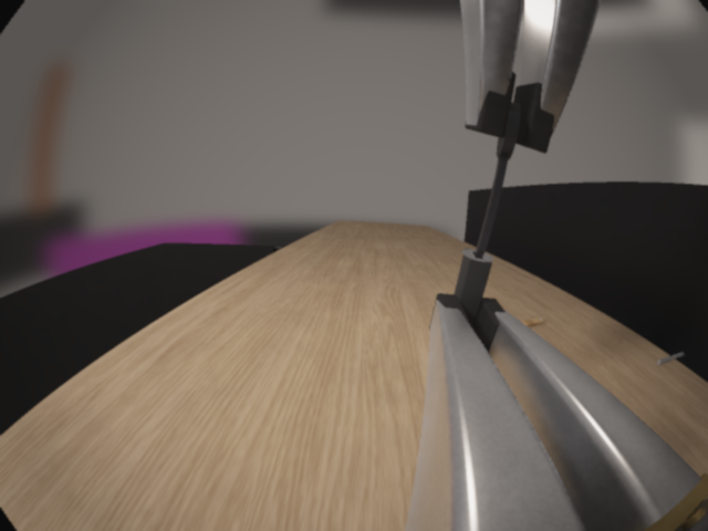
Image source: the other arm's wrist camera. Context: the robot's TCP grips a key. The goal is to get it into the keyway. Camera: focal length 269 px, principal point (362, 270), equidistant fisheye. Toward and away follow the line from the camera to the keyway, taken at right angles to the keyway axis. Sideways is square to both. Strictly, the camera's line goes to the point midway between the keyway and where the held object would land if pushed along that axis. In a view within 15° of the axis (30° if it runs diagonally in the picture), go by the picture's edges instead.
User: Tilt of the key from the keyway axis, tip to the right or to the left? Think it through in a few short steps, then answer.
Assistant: Tip at (478, 256)
50 mm back along its center line: (511, 104)
If it were straight, that would be at (502, 101)
The difference has a component of 9.9 px to the right
At about 3.26 px/mm, that's 9.9 / 3.26 = 3.0 mm
Its rear end leans asin(3.0 / 50) = 3° that way, so its tip points to the left
So: Left

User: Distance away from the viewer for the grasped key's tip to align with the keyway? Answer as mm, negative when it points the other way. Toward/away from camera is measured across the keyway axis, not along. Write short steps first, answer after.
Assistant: Tip at (478, 256), keyway at (477, 255)
Gap along the axis ≈ 4.4 mm
Pushed straight in, it lands at (475, 268)
Its miss has a component of 13.0 px toward the viewer
Scale that way ≈ 0.89 px/mm
Offset = 13.0 / 0.89 = 14.6 mm
So: 14.6

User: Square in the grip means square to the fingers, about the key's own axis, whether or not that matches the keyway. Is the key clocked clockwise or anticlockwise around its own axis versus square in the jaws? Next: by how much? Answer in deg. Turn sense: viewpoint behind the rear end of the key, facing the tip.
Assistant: Clockwise, 14 degrees
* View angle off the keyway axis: 73 degrees
